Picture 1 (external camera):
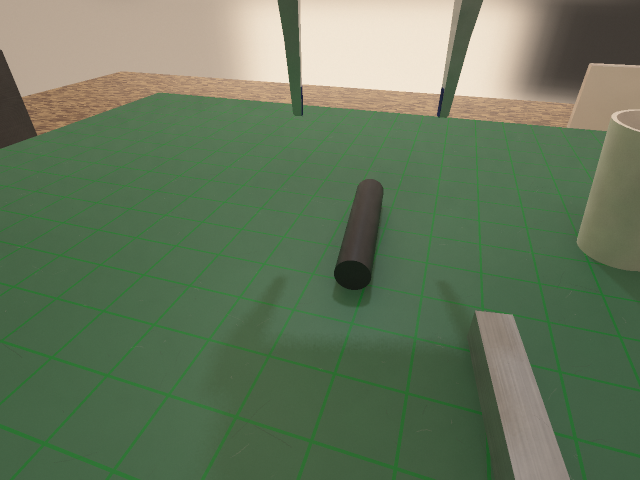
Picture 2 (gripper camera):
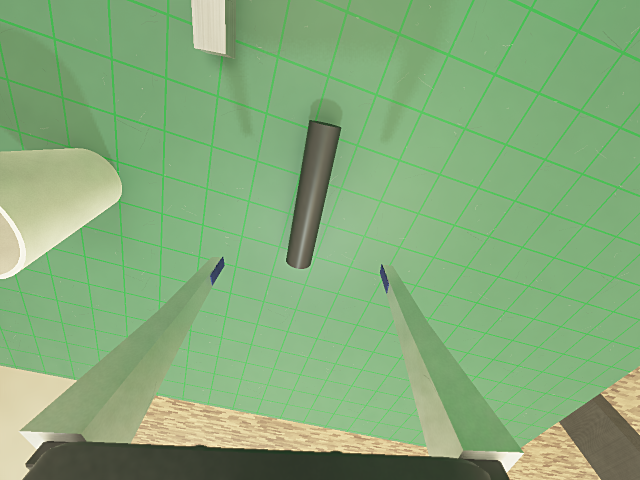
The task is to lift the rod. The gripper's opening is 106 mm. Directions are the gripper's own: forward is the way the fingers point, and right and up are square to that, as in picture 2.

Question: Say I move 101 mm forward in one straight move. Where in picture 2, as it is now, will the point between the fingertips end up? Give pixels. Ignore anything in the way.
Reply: (310, 209)

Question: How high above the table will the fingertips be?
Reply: 10 mm

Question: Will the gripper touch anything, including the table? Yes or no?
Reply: No
